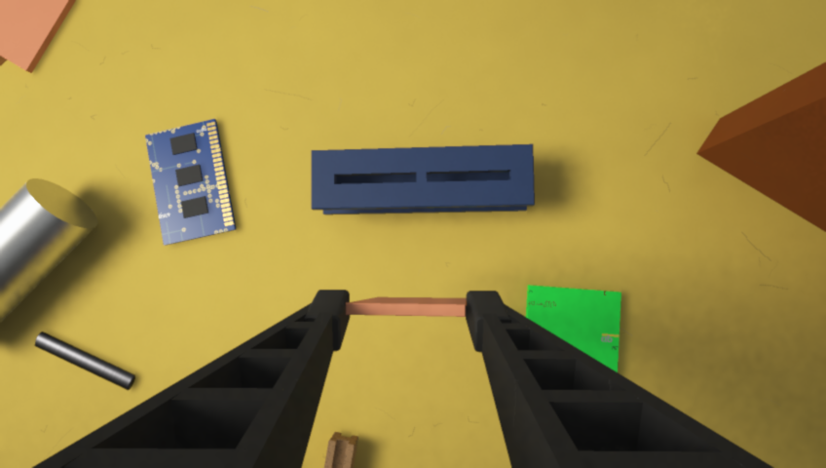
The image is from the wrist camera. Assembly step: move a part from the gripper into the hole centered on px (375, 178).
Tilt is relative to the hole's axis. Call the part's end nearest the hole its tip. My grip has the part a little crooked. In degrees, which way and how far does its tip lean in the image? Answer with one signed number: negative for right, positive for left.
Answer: -3°
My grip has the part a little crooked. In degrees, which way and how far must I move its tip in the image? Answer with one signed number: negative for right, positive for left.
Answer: 3°
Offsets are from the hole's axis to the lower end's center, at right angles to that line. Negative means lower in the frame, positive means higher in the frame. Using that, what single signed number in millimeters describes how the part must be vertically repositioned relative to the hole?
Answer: +45.0 mm
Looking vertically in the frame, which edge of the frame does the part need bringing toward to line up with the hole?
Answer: The top edge
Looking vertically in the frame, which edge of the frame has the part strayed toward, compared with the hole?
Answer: The bottom edge
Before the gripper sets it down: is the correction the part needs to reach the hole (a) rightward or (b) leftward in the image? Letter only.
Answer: b
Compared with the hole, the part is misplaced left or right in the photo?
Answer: Right
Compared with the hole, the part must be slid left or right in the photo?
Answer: Left
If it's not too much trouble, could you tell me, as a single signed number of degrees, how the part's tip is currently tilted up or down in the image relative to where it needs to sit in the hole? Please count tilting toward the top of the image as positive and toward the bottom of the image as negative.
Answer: -2°
